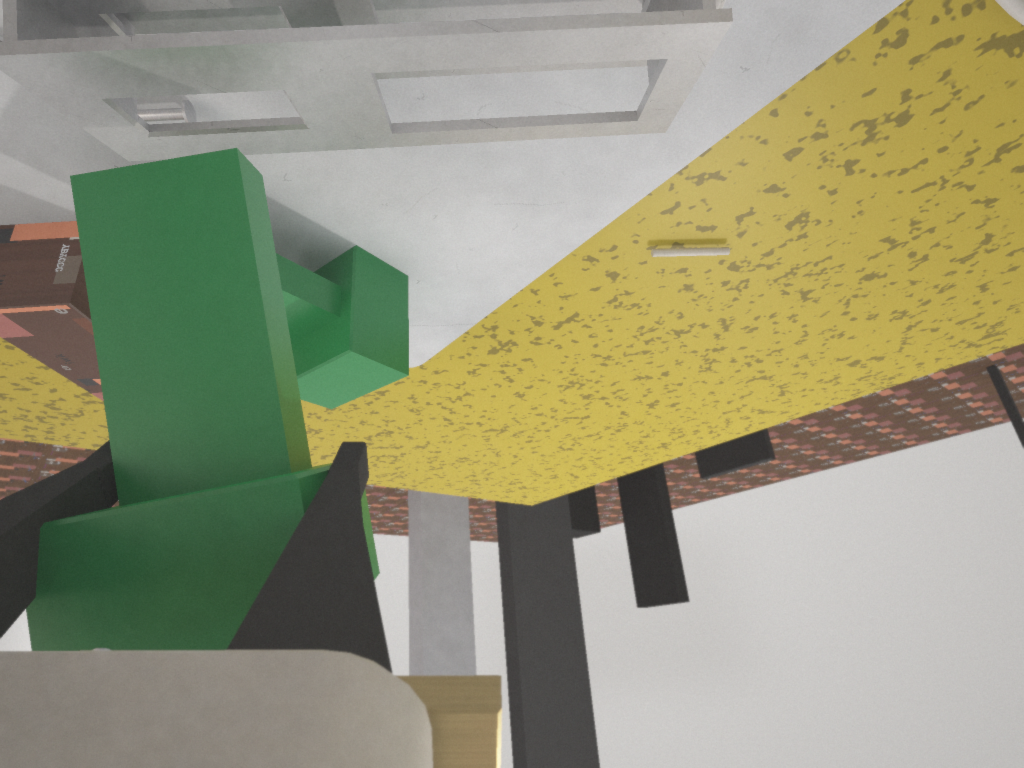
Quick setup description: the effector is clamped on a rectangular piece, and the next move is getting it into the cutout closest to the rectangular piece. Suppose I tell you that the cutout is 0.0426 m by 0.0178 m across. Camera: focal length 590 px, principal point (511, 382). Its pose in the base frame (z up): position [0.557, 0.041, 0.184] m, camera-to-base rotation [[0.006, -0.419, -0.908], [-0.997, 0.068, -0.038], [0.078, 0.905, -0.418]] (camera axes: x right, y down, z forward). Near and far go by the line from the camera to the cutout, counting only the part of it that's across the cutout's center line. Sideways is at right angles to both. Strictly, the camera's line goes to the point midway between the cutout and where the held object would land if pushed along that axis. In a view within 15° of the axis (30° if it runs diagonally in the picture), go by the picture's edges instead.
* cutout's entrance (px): (212, 115)
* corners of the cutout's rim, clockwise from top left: (107, 100), (282, 92), (304, 127), (149, 135)
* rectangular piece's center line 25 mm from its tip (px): (186, 267)
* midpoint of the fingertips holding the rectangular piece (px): (241, 458)
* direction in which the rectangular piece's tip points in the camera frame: [-0.19, -0.98, 0.06]
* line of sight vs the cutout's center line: 63°
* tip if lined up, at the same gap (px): (214, 169)
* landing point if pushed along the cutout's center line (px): (169, 121)
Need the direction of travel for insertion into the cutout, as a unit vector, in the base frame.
[0.36, 0.00, -0.93]
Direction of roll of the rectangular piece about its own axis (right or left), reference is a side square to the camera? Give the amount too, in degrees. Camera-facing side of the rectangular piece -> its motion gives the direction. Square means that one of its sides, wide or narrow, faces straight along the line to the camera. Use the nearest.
25° left
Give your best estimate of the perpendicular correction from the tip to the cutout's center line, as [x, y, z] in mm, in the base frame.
[1.8, -12.0, 0.7]
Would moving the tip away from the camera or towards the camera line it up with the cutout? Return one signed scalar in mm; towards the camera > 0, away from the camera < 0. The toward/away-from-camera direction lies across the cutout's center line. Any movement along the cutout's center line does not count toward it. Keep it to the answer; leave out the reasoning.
6.9
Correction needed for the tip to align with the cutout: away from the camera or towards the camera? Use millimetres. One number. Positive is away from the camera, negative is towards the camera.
-6.9
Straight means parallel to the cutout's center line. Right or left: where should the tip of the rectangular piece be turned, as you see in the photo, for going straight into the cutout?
right
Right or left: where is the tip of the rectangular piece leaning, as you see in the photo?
left
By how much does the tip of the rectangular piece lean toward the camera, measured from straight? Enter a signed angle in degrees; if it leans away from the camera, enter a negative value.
-3°
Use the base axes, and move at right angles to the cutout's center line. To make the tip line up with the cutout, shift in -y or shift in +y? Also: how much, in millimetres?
12.0 mm -y
